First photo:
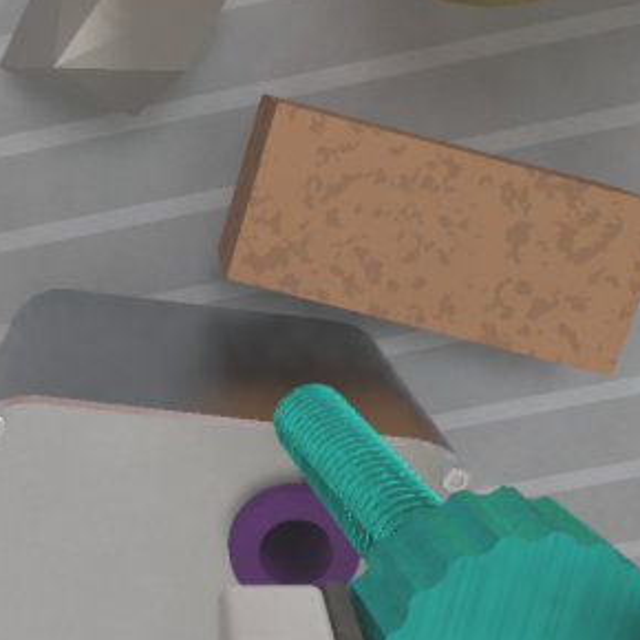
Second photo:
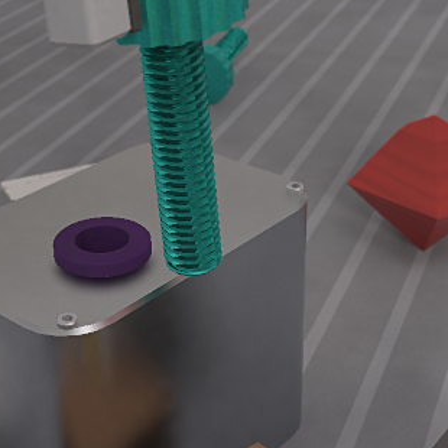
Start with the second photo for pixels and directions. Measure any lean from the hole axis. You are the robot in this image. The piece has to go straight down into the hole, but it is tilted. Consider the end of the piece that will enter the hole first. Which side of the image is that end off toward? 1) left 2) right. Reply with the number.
2
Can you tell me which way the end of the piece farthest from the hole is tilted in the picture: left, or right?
Left
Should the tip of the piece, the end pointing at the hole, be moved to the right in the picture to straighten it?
No
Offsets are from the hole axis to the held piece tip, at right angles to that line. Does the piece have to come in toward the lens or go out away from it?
out
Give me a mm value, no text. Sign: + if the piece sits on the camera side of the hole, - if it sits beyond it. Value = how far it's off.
16
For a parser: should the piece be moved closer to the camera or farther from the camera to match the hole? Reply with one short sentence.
It should be moved farther from the camera.
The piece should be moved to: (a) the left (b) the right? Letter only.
a
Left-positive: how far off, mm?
-19 mm
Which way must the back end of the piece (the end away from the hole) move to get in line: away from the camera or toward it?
Away from the camera
